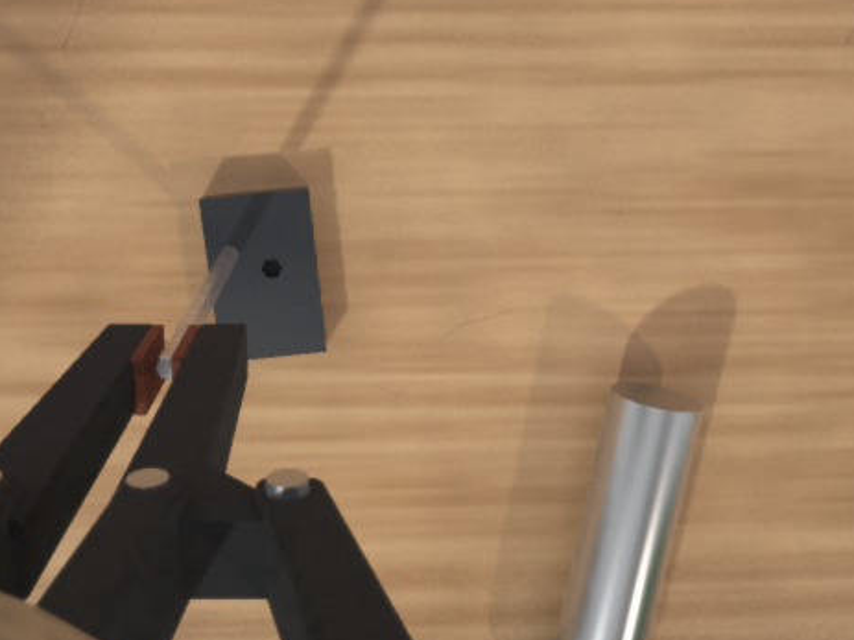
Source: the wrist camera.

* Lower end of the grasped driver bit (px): (230, 254)
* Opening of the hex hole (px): (271, 268)
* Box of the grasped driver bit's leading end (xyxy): [220, 246, 239, 262]
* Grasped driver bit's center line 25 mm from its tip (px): (213, 285)
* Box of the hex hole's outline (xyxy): [261, 259, 281, 278]
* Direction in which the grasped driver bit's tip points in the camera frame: [0.00, -0.32, 0.95]
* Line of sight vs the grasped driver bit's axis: 17°
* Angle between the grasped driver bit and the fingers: 0°
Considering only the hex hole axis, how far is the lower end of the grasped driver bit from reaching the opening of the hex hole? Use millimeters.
Can't tell exactly from nearly end-on: roughly 0 to 9 mm. A side view would help.
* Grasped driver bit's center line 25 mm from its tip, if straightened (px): (218, 274)
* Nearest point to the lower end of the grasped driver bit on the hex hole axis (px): (271, 270)
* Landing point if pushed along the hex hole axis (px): (230, 253)
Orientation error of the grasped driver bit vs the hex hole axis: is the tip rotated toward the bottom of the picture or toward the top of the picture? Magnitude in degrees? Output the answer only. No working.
5° up
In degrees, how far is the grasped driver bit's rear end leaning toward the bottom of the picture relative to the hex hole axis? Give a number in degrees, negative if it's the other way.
5
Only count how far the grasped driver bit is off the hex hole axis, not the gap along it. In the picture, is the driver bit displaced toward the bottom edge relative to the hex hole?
No
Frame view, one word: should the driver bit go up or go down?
down
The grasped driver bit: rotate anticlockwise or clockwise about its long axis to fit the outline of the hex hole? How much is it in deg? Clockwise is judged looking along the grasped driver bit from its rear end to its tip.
5° anticlockwise
